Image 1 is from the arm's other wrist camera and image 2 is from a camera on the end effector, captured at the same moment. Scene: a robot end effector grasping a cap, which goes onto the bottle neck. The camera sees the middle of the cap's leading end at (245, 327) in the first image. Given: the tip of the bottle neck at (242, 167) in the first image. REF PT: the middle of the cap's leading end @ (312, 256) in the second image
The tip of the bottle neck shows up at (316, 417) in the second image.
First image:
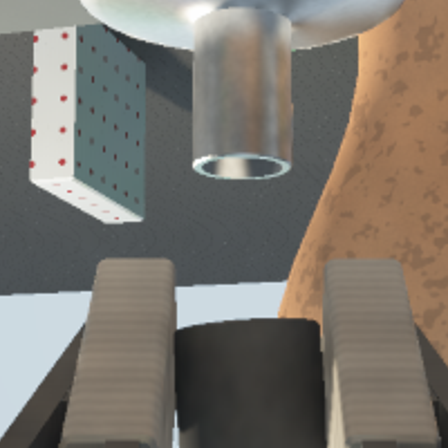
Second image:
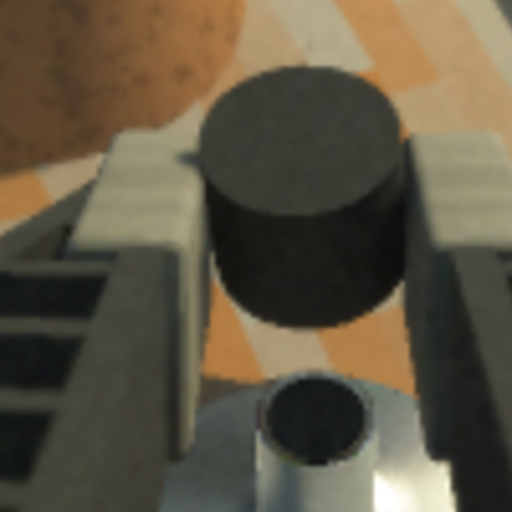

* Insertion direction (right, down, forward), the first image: [0.00, -0.99, 0.17]
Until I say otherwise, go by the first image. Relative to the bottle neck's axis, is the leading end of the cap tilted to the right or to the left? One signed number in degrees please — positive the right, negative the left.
-4
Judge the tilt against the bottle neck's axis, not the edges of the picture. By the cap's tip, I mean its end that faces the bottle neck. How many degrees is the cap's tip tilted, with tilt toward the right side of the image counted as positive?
-4°
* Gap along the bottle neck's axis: 16.1 mm
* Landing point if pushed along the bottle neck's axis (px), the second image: (312, 367)
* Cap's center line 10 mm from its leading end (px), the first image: (252, 420)
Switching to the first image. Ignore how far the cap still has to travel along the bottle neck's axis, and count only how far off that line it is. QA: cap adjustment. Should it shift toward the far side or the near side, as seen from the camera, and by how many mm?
Near side, 5.3 mm
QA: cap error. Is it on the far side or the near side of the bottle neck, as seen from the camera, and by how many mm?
Far side, 5.3 mm
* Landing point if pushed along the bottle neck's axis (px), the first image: (245, 180)
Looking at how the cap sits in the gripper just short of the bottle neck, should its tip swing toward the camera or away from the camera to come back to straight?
Its tip should swing 2° away from the camera.
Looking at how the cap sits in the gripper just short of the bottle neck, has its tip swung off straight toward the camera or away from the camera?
Its tip has swung 2° toward the camera.
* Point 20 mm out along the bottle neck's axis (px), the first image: (242, 357)
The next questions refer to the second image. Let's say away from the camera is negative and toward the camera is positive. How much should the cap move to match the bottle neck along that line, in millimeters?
+5.3 mm
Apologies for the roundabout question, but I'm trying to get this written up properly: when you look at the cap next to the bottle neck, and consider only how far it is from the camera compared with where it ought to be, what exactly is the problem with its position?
It's too far from the camera
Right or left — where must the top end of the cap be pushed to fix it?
It must be pushed to the right.
